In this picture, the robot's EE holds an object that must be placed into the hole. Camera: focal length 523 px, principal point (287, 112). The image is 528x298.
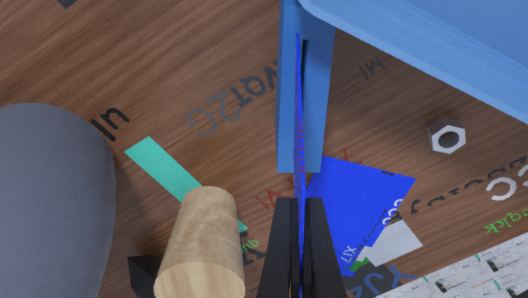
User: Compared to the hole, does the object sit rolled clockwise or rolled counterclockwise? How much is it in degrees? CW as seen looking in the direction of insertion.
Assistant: counterclockwise, 2°

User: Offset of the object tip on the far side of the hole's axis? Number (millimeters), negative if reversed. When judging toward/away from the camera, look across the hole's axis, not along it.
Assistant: -4

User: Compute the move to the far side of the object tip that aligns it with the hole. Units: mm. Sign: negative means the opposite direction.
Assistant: 4

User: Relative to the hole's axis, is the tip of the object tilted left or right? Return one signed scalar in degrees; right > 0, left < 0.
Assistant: 2

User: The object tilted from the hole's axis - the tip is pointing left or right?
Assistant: right

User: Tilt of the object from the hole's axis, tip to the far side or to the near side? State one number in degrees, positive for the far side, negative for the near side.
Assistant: 4

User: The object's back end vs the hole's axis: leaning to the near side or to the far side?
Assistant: near side

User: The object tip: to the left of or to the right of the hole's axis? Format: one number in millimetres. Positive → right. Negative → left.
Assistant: -2

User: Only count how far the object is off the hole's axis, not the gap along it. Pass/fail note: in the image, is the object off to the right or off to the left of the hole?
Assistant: Off to the left

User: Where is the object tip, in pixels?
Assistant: (295, 97)

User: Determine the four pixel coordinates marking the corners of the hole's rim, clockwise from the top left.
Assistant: (302, 43), (306, 43), (298, 155), (295, 155)

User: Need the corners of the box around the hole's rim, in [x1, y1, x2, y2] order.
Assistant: [295, 43, 306, 155]

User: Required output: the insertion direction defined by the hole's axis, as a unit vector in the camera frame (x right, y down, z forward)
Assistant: [-0.04, -0.57, 0.82]

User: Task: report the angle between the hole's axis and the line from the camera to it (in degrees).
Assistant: 34°

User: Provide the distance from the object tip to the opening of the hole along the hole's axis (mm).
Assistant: 2 mm

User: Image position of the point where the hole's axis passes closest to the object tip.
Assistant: (300, 105)

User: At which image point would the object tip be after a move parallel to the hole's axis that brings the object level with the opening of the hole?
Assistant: (295, 95)

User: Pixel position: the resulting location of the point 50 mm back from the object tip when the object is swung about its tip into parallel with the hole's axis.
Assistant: (305, 187)

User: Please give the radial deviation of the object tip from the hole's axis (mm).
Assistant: 4 mm
